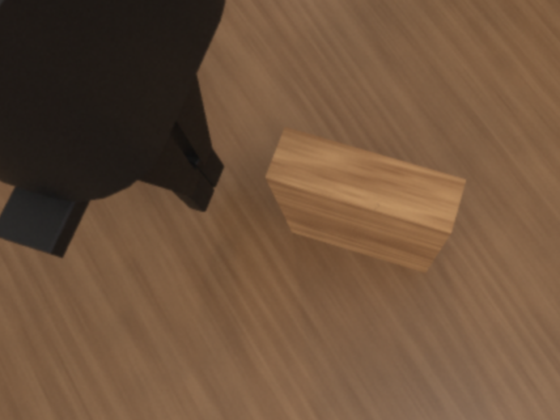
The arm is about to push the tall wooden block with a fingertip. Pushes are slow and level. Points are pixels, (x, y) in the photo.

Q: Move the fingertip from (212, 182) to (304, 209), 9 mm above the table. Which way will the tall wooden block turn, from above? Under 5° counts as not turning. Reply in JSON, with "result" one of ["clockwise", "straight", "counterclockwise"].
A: {"result": "straight"}
